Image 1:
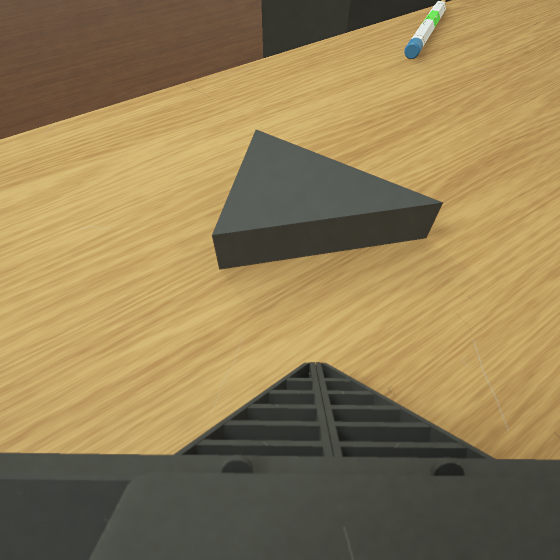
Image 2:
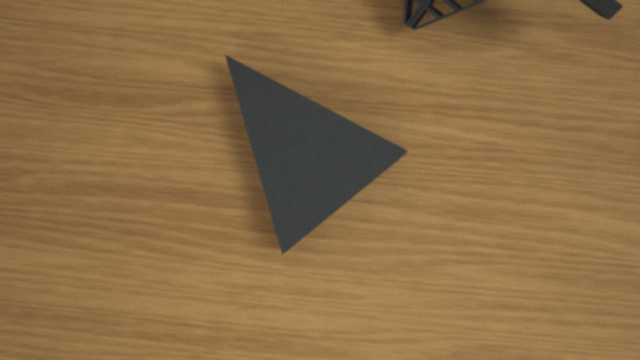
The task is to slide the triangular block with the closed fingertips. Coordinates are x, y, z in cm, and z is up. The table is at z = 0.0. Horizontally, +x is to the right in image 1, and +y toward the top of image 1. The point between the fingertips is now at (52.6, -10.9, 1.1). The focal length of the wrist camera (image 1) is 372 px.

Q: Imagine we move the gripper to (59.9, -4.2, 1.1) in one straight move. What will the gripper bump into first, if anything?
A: Nothing
